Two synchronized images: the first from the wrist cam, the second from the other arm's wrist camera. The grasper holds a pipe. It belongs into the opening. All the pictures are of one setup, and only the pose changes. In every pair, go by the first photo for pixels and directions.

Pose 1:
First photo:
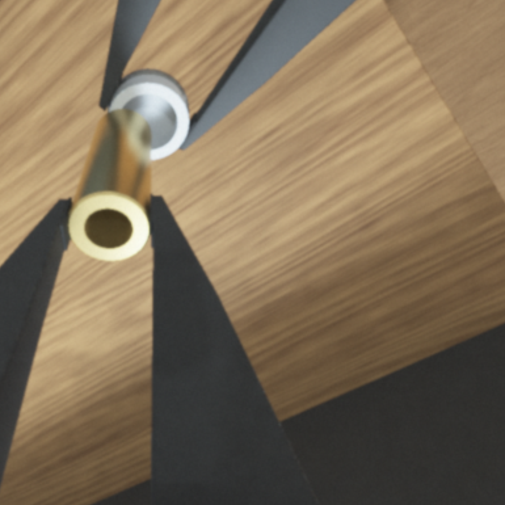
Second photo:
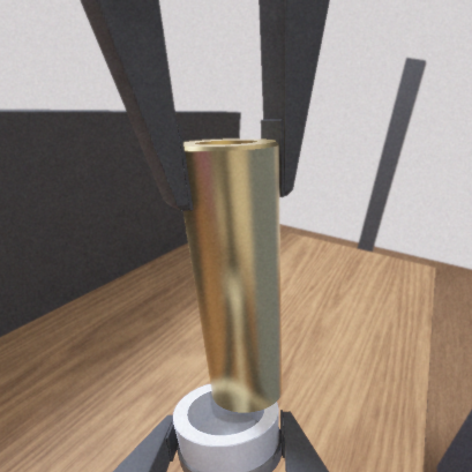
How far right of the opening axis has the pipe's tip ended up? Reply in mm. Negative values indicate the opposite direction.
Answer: -12.7
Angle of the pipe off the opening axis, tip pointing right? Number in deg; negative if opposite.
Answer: 0
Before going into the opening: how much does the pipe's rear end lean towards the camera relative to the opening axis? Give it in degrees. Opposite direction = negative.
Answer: 0
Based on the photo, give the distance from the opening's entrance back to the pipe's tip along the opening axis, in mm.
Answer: 0.2

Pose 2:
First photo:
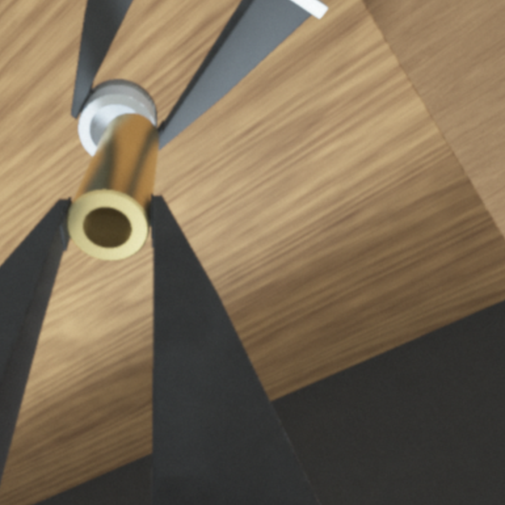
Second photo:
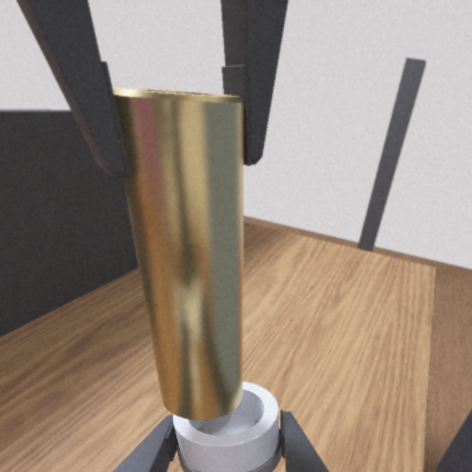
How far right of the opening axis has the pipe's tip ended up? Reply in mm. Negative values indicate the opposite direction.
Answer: +8.5
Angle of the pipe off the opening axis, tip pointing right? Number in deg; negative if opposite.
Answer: +4
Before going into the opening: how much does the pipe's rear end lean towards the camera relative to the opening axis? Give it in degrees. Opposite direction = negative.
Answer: +3
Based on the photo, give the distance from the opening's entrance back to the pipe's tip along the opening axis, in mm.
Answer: 11.5

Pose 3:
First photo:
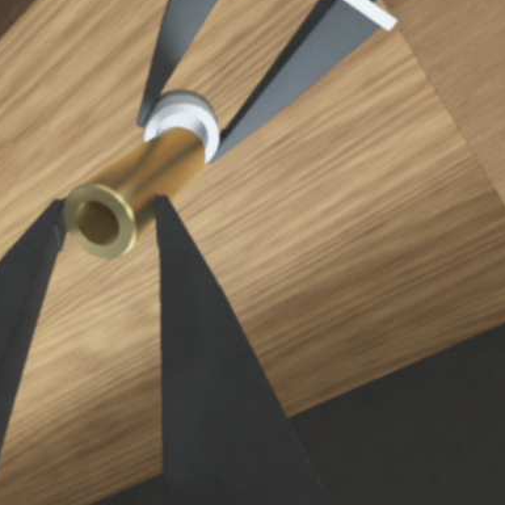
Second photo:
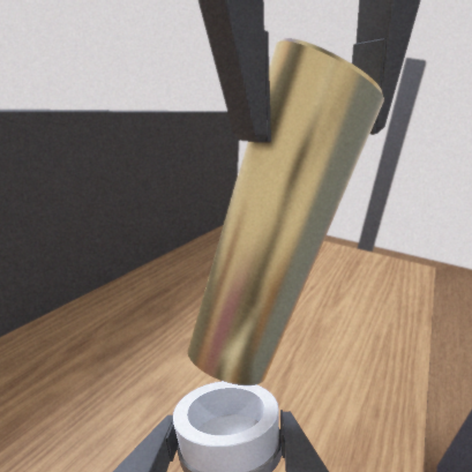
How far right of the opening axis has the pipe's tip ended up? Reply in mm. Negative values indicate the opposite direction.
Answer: -2.7
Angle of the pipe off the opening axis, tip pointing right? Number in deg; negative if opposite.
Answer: +21
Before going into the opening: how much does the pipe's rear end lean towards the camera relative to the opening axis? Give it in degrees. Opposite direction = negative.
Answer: +10
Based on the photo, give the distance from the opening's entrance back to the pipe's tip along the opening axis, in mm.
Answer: 22.6
